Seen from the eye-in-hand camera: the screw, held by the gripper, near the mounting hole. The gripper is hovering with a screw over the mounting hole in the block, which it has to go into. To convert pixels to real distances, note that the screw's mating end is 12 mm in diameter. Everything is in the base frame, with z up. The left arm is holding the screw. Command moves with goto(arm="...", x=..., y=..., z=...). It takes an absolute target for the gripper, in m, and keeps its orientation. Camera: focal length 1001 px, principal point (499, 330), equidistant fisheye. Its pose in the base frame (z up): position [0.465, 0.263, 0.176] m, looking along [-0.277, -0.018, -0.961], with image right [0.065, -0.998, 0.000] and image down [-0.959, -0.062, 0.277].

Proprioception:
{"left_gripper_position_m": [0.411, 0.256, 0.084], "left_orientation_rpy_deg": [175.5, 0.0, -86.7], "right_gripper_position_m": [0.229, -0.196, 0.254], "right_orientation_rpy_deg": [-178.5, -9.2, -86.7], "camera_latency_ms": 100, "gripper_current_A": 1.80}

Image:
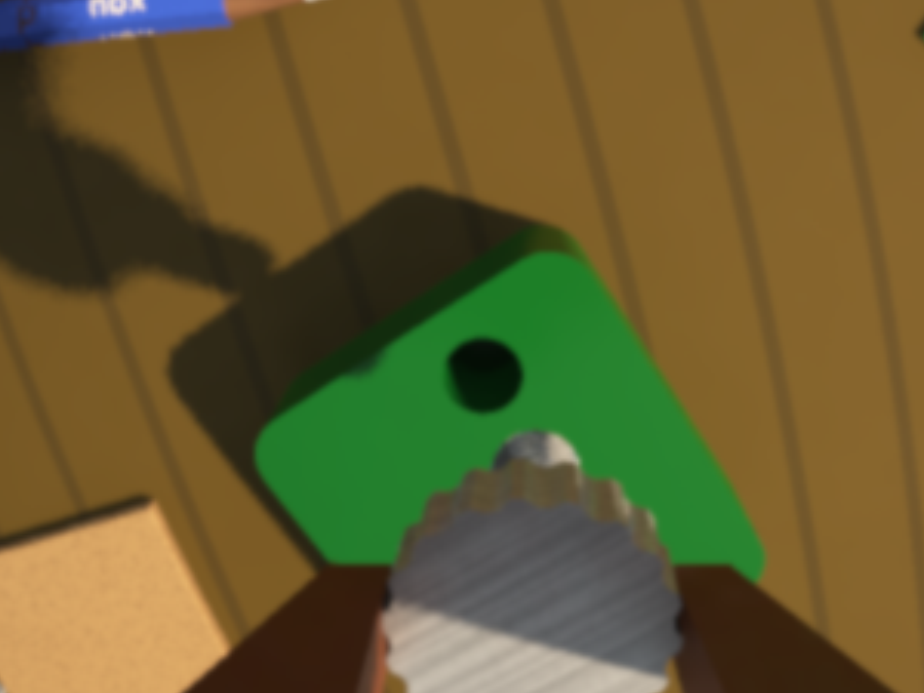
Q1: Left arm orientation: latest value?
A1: [175.5, 0.0, -86.7]
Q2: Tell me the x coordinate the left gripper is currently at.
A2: 0.411 m
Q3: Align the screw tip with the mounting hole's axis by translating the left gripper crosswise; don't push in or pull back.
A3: goto(arm="left", x=0.413, y=0.264, z=0.084)
